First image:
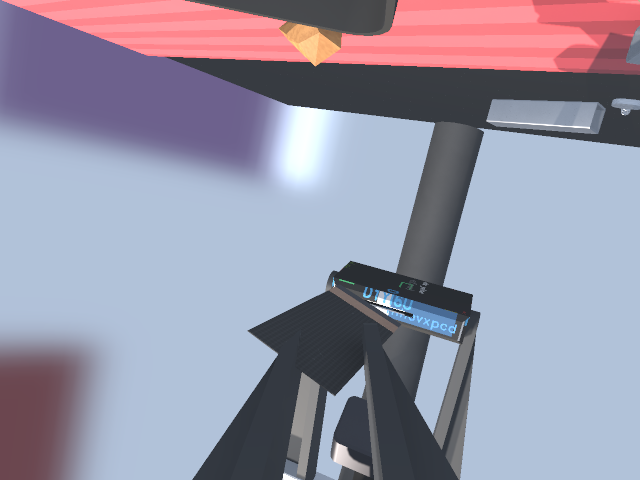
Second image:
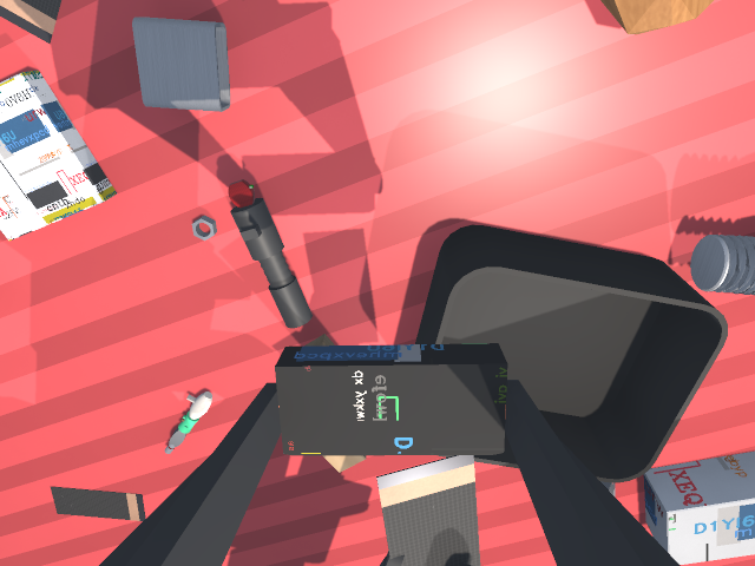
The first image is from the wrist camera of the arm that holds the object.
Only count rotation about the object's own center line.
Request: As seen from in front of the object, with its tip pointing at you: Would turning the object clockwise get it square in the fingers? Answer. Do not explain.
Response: yes
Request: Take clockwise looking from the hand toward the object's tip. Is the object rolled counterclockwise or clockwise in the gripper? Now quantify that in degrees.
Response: 29° clockwise
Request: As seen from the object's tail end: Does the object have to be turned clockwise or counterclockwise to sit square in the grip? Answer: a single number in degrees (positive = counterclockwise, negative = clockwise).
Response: 29
